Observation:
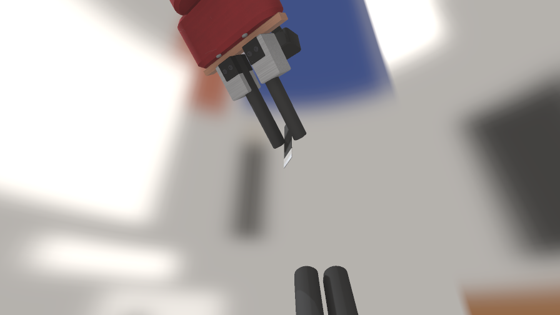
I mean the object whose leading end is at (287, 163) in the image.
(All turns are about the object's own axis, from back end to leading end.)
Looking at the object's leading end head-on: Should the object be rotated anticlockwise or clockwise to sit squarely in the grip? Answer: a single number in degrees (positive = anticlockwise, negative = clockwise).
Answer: -31

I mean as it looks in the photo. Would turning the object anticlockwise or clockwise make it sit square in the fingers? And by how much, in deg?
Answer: clockwise, 31 deg

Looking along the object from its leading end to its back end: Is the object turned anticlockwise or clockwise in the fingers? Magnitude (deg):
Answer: anticlockwise, 31 deg

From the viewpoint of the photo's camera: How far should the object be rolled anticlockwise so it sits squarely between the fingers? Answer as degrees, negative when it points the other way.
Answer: -31
